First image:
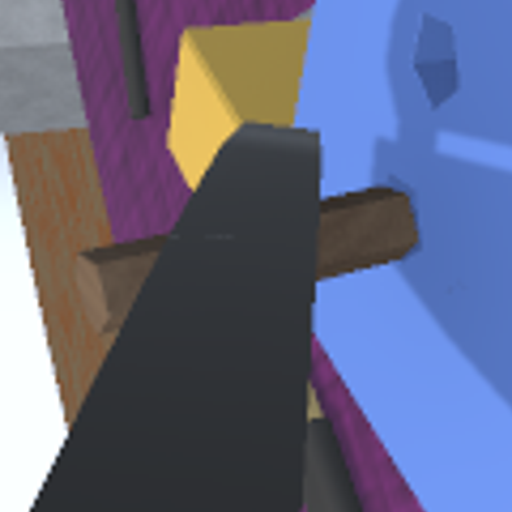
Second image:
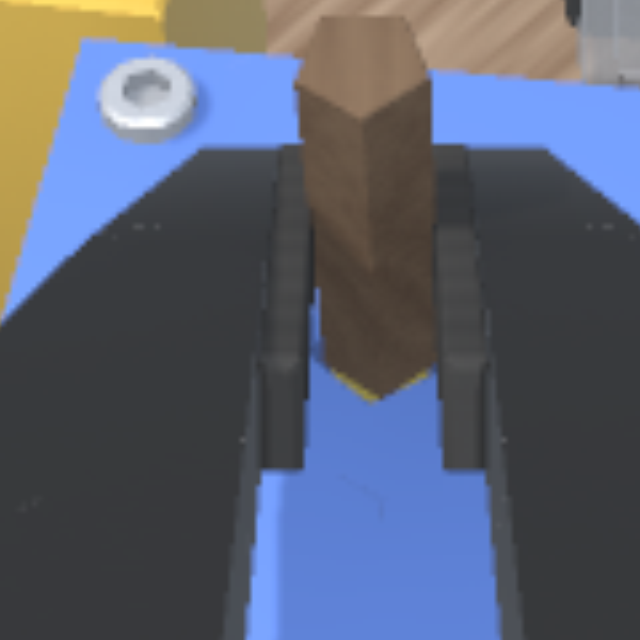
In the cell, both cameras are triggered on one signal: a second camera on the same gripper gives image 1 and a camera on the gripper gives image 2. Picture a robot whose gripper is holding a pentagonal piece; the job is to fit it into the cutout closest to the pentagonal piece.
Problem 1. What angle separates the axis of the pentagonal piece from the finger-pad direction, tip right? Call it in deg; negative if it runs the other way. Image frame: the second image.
2
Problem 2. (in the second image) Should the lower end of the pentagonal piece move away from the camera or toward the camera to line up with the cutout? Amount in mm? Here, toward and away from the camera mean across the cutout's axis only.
Away, 0.6 mm
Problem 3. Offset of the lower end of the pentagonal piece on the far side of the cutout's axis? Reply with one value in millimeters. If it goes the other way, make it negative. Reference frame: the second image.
-0.6
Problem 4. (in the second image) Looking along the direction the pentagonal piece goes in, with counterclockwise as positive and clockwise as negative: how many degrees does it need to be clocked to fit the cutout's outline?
-7°
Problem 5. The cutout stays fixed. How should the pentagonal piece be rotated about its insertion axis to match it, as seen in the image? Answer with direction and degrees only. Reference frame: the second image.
clockwise 7 degrees
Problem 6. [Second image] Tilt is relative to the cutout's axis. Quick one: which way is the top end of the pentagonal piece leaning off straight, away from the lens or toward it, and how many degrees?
Toward the lens, 5°
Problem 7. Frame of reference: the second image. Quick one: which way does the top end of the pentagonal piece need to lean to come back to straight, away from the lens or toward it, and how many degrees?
Away from the lens, 5°
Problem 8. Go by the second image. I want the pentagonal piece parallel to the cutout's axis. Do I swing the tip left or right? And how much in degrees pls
Left, 2°
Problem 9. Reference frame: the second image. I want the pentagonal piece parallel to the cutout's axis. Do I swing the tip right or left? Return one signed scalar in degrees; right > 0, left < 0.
-2
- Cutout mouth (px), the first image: [399, 218]
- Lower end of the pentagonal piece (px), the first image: [398, 220]
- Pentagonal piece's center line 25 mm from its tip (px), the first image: [127, 285]
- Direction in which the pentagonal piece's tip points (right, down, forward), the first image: [0.83, -0.11, 0.54]
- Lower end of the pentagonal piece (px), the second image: [381, 347]
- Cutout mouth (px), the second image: [378, 343]
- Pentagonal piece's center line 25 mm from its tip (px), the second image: [364, 96]
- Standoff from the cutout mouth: 0.4 mm
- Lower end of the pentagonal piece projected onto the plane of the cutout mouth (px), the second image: [381, 351]
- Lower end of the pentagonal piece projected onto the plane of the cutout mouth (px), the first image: [402, 220]
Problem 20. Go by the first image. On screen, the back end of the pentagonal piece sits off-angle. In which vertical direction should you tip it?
Up
